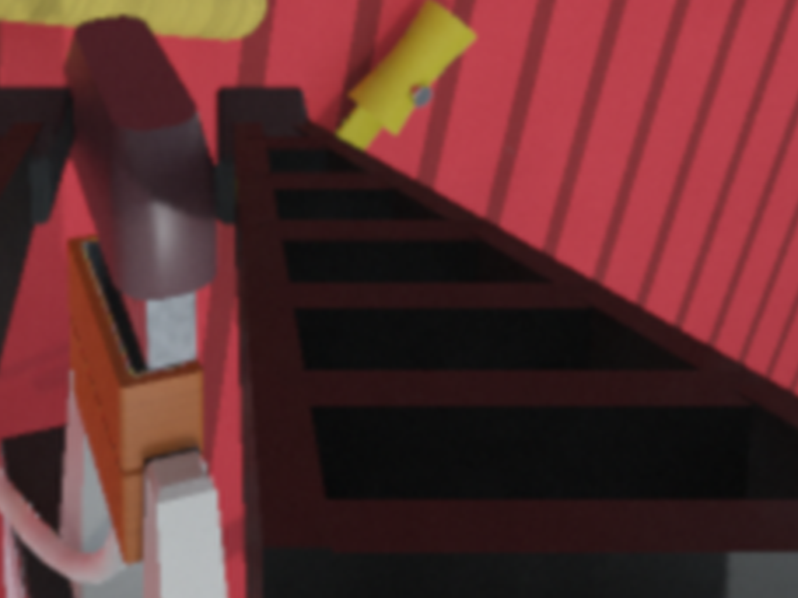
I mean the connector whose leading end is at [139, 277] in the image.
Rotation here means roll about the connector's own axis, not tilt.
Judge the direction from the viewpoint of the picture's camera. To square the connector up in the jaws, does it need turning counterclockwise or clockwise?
Clockwise
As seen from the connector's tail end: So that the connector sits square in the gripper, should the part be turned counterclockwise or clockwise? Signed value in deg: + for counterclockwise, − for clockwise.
-18
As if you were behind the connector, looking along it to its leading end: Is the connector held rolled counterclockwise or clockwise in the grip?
Counterclockwise
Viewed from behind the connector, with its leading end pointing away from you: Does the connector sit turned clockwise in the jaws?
No
